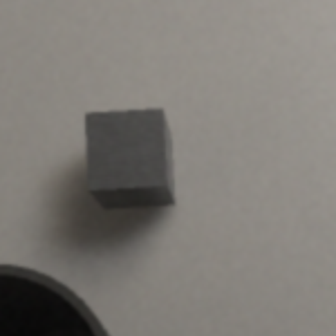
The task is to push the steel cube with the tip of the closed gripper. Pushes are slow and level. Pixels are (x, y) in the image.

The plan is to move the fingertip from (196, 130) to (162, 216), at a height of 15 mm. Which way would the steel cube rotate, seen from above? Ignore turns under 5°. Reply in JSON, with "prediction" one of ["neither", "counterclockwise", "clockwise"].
{"prediction": "clockwise"}

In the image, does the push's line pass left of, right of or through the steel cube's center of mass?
Right of it

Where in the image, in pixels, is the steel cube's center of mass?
(132, 161)

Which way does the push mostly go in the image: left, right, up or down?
down
